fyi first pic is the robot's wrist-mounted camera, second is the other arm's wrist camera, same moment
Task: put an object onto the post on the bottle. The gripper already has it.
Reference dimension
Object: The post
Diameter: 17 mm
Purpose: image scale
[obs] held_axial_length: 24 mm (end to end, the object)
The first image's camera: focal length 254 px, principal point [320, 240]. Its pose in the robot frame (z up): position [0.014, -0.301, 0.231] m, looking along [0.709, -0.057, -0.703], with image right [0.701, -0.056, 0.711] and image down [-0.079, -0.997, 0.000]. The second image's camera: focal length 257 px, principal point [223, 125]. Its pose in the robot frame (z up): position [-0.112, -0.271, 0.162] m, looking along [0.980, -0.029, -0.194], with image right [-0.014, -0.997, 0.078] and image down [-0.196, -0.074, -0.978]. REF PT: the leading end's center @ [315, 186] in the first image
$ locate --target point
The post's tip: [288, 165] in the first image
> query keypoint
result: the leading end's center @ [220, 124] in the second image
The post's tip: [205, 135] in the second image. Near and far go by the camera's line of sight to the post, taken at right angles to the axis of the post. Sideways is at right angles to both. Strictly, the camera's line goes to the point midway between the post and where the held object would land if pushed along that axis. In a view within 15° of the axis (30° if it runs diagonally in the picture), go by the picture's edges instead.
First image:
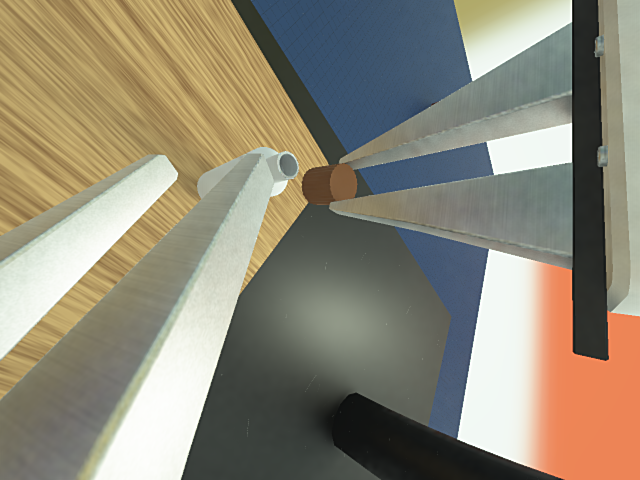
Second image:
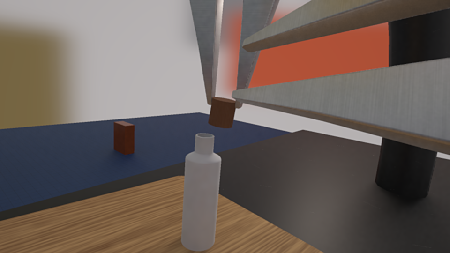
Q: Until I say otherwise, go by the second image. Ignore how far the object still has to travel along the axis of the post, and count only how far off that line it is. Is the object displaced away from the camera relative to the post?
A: Yes
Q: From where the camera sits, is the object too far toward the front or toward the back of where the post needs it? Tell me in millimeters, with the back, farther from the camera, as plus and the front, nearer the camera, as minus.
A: +14.4 mm
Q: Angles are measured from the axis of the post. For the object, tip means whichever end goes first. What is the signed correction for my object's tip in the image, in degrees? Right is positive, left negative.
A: 6°
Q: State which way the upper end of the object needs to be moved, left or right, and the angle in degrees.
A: Left, 6 degrees
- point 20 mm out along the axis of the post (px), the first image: [310, 157]
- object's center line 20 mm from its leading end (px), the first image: [338, 184]
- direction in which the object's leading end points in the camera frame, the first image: [-0.68, -0.10, 0.73]
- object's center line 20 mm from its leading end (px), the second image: [223, 104]
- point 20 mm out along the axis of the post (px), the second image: [206, 113]
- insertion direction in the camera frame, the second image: [-0.08, 0.98, 0.19]
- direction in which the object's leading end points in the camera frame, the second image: [-0.18, 0.95, 0.24]
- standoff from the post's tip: 8.1 mm
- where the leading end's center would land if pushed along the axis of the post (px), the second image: [219, 132]
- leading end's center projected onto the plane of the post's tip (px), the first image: [307, 188]
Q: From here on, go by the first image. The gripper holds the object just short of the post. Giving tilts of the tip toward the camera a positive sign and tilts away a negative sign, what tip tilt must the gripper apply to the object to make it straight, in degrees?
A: +4°
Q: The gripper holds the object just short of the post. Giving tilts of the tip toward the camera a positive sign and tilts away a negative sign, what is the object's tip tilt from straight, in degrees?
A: -4°
